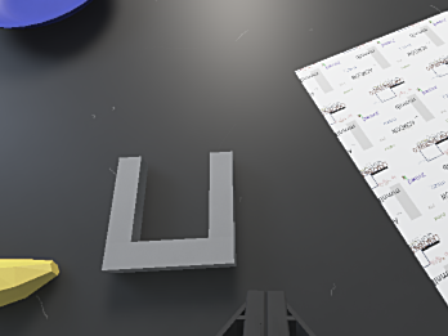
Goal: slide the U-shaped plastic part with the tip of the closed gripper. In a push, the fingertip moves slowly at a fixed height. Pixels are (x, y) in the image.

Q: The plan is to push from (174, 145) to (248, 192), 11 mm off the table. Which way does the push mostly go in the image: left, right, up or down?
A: right

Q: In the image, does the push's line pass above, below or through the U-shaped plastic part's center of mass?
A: Above it

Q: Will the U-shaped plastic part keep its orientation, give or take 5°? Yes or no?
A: No
